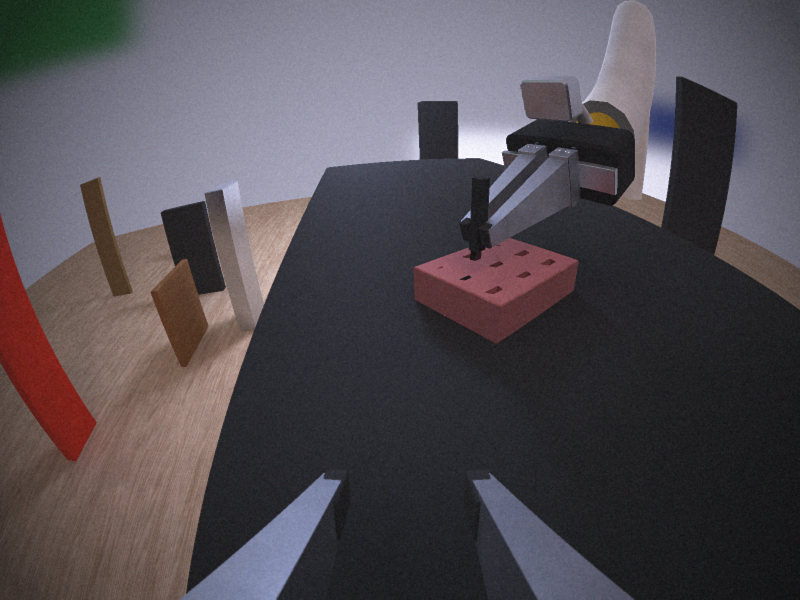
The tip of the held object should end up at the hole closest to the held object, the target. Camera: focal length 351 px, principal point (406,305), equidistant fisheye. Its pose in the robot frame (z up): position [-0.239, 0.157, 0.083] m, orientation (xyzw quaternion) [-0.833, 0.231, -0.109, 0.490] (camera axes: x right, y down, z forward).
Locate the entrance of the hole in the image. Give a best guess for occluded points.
(466,278)
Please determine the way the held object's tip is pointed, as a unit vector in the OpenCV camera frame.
[0.02, 0.85, 0.53]
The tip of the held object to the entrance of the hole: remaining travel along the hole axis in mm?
14.5 mm
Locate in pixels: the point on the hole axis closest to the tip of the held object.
(466,258)
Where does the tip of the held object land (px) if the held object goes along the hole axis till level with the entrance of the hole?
(475,278)
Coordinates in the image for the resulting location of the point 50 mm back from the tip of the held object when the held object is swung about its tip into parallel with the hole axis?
(478,184)
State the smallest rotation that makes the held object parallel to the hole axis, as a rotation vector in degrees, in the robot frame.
[-3, 0, 0]
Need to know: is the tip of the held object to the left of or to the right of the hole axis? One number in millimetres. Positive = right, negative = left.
6.3
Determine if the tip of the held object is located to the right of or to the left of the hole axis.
Right
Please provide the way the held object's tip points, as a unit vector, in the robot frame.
[-0.01, 0.05, -1.00]
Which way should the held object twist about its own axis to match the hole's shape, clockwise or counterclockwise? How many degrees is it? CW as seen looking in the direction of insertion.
Can't tell exactly from this view: probably between 14.0 deg clockwise and 21.0 deg counterclockwise. I'd look again from closer, or from another side.
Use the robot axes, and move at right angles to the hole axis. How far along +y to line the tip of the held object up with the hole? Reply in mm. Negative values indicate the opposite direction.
4.1
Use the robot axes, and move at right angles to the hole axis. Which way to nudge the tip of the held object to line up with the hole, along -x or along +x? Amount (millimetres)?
-x, 4.8 mm
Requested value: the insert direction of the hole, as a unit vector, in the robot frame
[0.00, 0.00, -1.00]
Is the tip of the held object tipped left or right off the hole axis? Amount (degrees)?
Left, 1.9 deg
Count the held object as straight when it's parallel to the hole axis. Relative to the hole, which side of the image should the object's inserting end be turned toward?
Right
